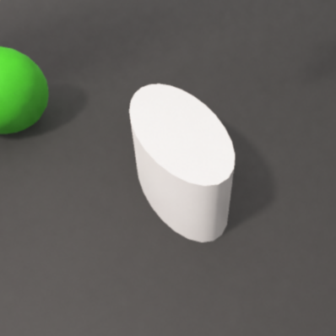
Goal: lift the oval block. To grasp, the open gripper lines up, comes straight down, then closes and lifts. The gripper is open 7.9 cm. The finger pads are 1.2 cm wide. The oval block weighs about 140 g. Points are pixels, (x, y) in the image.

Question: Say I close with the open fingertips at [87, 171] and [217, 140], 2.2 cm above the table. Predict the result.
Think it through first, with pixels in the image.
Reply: Way in: clear.
The fingers overlap it by 2.2 cm from their tips.
Width at the pads: 4.6 cm
Once gripped, the pads press on it head-on.
Weight: about 140 g
Center of mass: [178, 155], 0.5 cm horizontally from the middle of where it's gripped
The pads can hold that.
Answer: It's held firmly, and lifts cleanly.
